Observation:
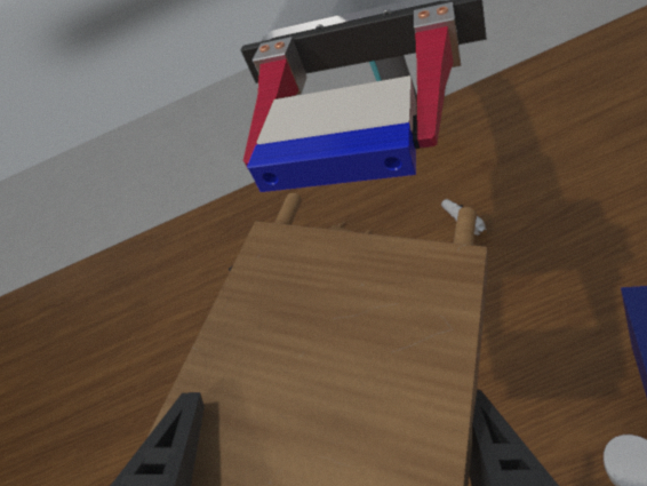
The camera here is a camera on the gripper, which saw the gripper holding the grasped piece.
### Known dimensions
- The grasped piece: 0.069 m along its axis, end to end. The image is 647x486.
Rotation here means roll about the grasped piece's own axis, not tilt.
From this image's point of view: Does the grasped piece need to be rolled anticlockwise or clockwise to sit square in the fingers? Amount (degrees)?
Clockwise, 15°
